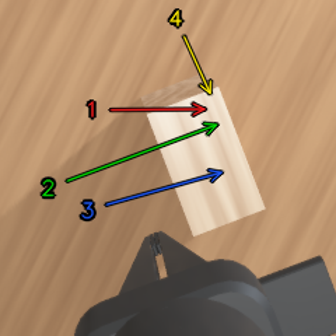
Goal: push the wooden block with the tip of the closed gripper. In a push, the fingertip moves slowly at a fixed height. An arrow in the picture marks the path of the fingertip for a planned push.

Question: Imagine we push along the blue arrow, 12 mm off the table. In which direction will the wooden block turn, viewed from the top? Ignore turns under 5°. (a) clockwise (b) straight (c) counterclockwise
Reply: c
